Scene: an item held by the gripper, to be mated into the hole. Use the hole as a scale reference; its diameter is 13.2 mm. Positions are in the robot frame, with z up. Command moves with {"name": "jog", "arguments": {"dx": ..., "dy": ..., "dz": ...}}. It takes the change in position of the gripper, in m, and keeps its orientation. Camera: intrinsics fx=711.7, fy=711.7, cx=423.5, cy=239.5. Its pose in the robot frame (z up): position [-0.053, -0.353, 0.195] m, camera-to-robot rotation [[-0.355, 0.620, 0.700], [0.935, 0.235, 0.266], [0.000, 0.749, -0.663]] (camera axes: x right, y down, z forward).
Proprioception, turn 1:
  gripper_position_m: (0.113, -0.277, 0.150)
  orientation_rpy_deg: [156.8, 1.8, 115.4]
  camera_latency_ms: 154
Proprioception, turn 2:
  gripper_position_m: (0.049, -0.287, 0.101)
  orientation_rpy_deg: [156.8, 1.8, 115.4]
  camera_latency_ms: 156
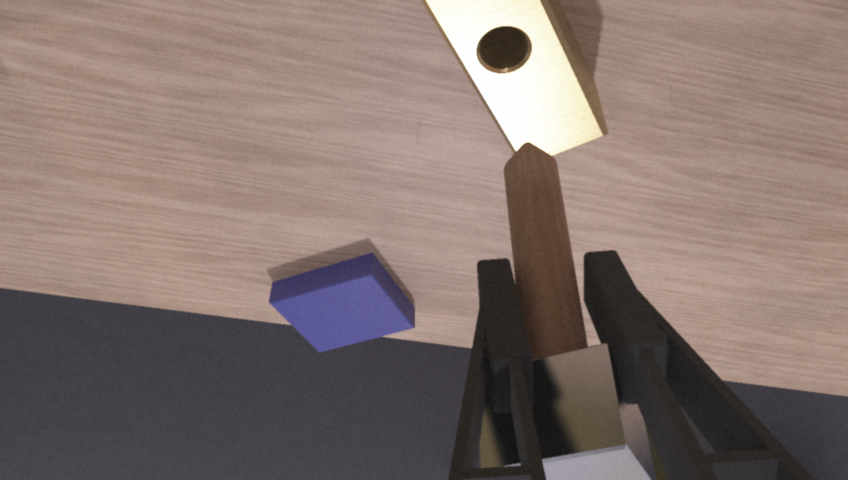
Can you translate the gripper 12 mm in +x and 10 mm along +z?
{"name": "jog", "arguments": {"dx": 0.012, "dy": 0.000, "dz": 0.010}}
